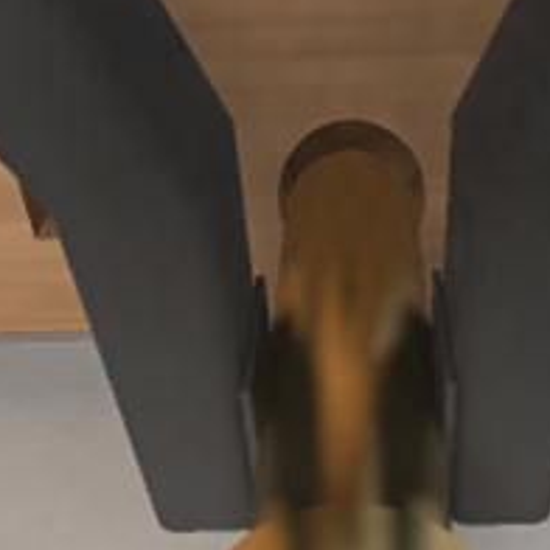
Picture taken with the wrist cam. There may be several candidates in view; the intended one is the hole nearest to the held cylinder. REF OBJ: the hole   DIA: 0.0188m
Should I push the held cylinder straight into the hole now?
Yes. It's lined up and straight, so push it straight in.
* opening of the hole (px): (351,201)
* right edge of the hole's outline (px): (425,201)
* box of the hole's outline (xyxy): [277, 119, 425, 272]
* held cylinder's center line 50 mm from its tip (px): (350,481)
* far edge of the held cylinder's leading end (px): (351,272)
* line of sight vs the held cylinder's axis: 24°
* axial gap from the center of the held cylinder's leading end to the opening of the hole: 6.7 mm
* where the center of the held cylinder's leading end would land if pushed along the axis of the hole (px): (351,194)
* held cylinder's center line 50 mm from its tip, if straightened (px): (350,481)
